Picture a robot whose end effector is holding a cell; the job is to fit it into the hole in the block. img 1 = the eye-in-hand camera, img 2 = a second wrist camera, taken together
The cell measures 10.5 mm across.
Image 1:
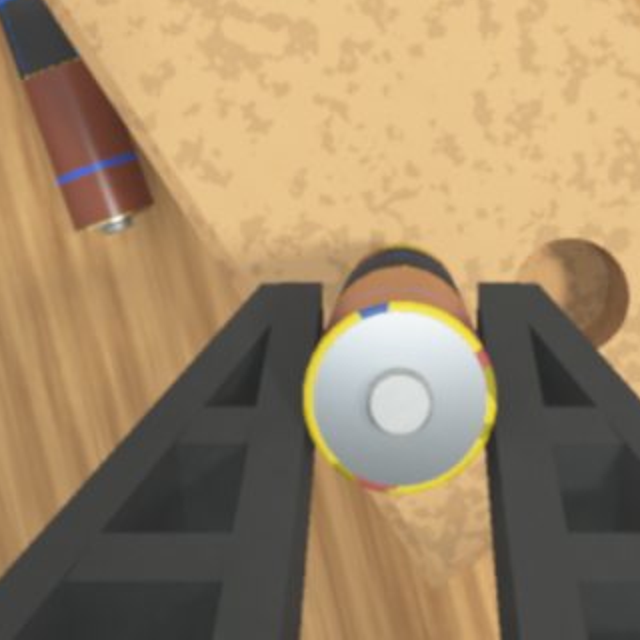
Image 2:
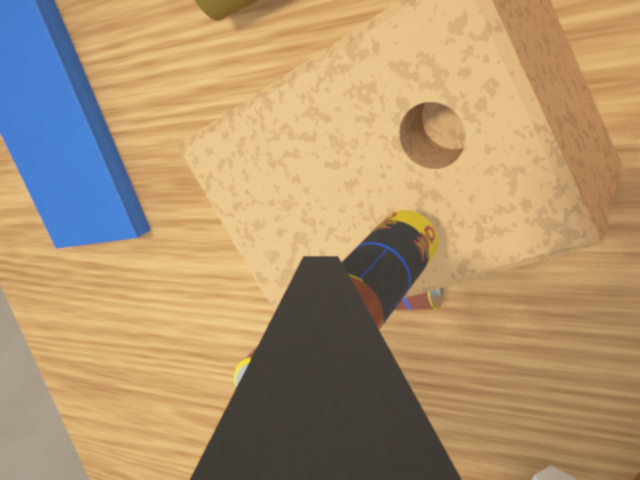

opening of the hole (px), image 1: (570, 296)
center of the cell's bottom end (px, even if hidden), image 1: (399, 300)
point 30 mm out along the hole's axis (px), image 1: (632, 347)
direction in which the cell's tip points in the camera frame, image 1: [0.00, 0.00, 1.00]
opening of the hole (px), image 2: (431, 136)
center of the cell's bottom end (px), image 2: (409, 237)
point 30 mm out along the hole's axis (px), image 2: (352, 203)
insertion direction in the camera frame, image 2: [0.47, -0.42, 0.78]
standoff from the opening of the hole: 5.4 mm
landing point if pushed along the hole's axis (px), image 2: (420, 224)
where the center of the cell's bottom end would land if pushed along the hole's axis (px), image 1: (399, 293)
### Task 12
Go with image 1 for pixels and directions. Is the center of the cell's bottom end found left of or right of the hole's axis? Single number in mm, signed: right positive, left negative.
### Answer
-16.4
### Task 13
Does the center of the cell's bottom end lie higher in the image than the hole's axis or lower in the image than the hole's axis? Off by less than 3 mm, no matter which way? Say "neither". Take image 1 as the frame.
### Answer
neither
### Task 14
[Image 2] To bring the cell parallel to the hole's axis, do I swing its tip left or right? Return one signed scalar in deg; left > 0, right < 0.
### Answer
0
